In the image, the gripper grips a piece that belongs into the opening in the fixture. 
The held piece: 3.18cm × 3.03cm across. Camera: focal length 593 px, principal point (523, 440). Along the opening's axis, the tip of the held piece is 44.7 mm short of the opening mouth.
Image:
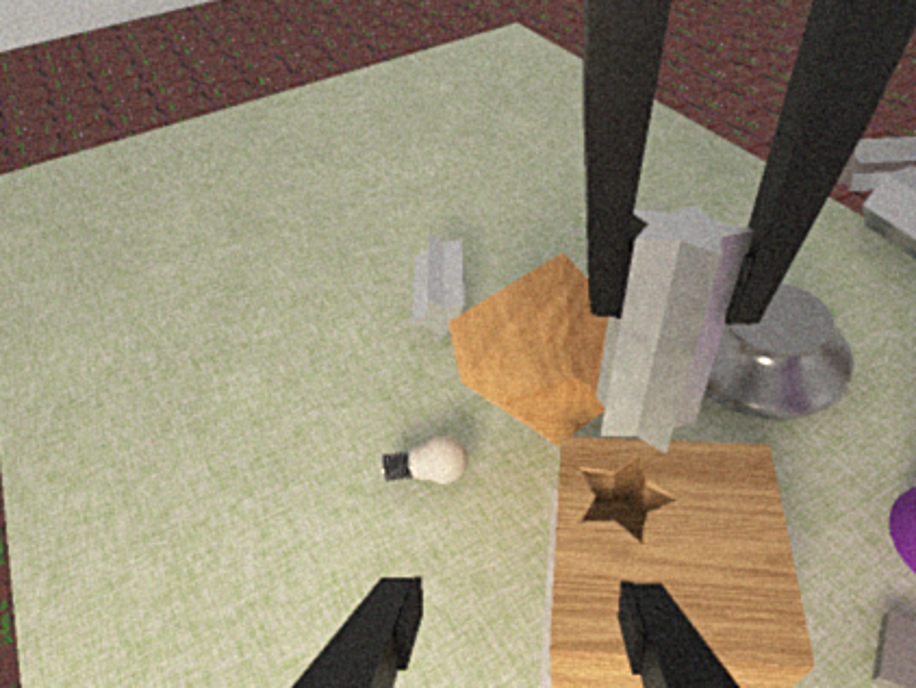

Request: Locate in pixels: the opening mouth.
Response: (623, 495)
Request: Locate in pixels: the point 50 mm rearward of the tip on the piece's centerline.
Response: (677, 265)
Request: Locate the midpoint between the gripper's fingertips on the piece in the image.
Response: (670, 313)
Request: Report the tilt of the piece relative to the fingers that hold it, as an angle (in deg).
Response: 0 degrees
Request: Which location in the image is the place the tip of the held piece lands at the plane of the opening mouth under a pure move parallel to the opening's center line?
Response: (628, 493)
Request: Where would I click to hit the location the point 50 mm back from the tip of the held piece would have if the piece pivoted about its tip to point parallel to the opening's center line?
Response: (664, 289)
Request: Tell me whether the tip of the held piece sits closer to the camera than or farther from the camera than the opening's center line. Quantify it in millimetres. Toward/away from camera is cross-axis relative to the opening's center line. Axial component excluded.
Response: farther, 1.2 mm
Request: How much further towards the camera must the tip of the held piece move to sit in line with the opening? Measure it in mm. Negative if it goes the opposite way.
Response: 1.2
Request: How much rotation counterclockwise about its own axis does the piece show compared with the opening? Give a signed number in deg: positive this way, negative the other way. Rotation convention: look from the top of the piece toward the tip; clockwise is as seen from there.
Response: 3
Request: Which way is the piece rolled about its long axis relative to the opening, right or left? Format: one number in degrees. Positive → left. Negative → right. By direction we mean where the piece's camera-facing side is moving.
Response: -3
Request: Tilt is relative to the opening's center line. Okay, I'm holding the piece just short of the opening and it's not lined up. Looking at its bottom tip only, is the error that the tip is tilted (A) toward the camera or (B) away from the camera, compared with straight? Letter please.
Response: A
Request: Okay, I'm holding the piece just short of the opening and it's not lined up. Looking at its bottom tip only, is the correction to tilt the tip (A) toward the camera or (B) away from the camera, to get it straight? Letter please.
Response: B
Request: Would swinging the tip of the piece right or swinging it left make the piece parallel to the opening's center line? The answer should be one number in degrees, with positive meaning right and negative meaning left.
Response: 3
